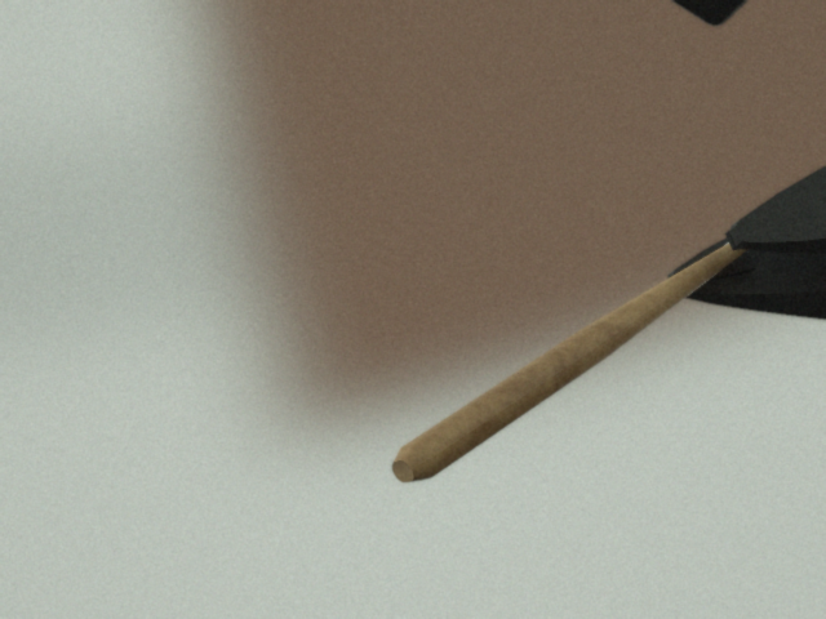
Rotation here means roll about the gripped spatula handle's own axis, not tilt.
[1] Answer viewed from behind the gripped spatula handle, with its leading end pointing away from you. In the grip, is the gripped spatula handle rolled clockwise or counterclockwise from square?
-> counterclockwise
